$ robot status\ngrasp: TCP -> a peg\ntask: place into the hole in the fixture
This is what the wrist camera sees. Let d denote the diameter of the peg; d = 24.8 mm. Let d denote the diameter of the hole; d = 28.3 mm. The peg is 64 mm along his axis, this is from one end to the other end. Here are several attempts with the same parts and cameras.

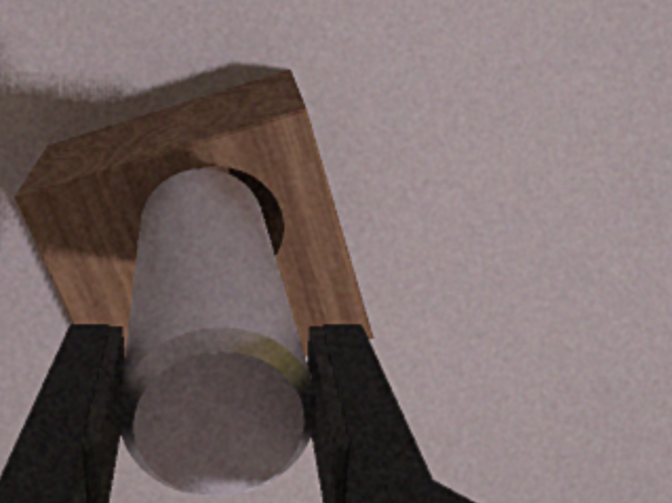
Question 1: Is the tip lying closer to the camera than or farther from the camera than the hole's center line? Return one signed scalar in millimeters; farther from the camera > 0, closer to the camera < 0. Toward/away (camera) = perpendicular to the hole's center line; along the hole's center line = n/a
-2.7
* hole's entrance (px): (216, 229)
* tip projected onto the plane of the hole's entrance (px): (201, 217)

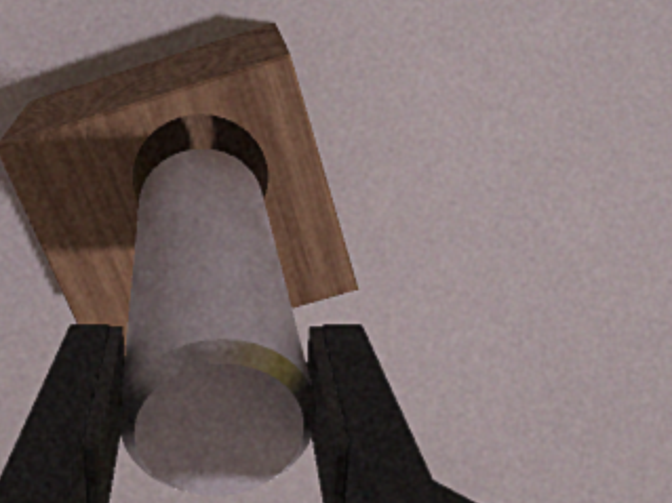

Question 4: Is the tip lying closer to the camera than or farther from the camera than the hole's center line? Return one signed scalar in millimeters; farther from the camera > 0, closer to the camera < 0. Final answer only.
2.8
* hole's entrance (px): (200, 178)
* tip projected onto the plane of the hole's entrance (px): (200, 191)

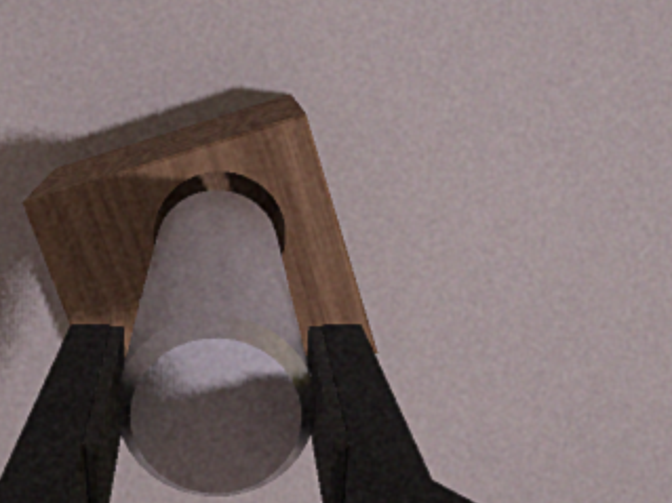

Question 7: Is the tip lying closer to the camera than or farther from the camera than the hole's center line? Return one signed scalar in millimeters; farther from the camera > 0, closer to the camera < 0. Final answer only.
0.5
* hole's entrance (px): (219, 235)
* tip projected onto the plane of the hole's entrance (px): (216, 237)

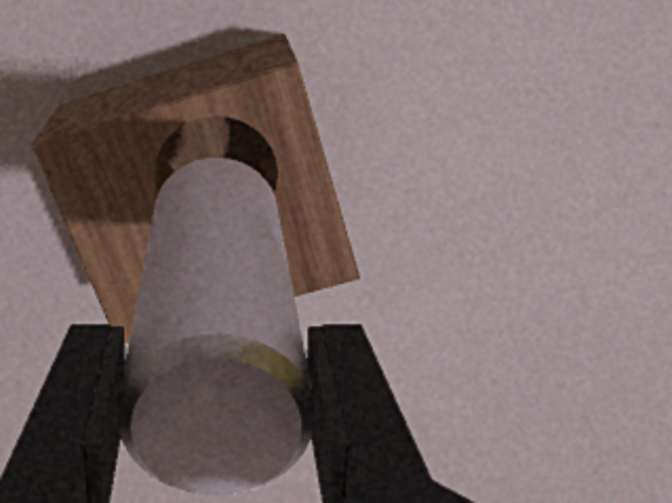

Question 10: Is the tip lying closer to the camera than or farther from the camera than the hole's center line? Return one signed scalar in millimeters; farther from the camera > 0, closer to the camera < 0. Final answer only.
0.0
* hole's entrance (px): (216, 175)
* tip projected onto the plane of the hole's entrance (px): (216, 175)

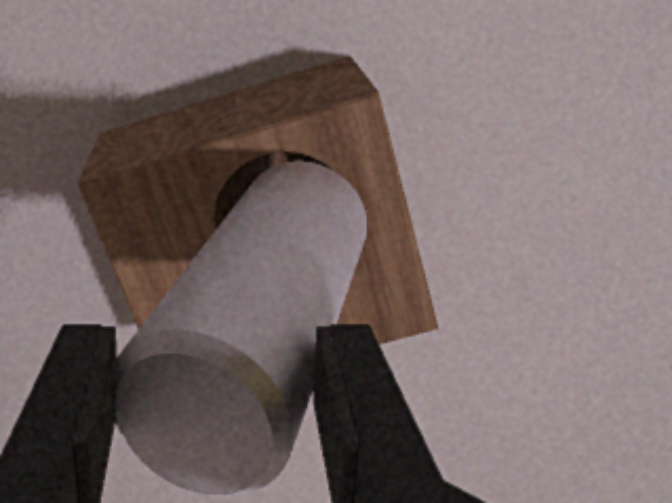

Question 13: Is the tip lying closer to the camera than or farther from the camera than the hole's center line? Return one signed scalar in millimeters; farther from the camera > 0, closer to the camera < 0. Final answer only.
-0.7
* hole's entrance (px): (282, 216)
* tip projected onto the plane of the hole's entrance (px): (303, 208)

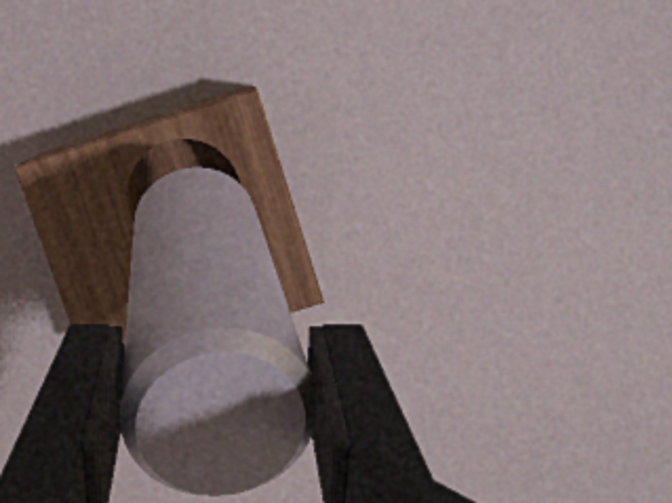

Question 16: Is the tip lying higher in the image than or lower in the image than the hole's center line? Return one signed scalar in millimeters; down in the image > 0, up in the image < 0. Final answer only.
-0.2
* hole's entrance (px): (184, 195)
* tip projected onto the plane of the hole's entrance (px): (198, 194)

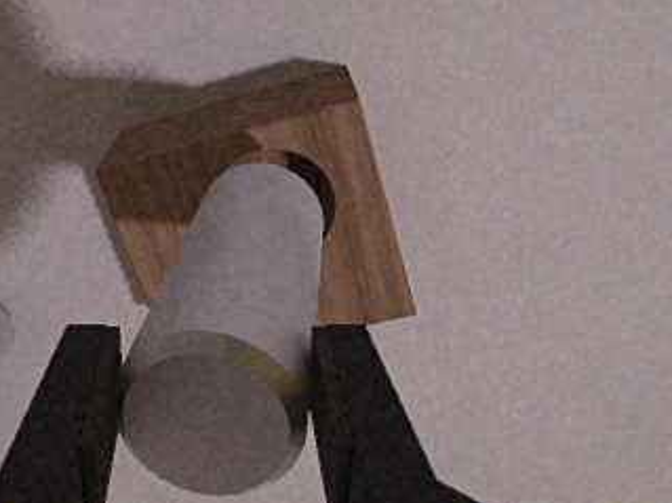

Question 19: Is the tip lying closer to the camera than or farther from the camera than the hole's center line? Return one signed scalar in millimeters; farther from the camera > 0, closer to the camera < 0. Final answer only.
-6.3
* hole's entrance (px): (274, 206)
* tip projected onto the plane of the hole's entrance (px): (263, 181)

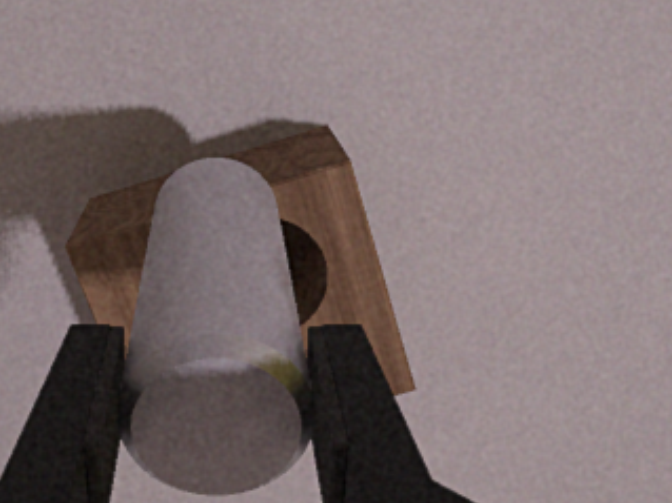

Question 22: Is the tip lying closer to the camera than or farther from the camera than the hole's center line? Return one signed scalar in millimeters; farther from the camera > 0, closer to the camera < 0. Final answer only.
-17.3
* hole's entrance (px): (261, 278)
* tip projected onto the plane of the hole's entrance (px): (216, 205)
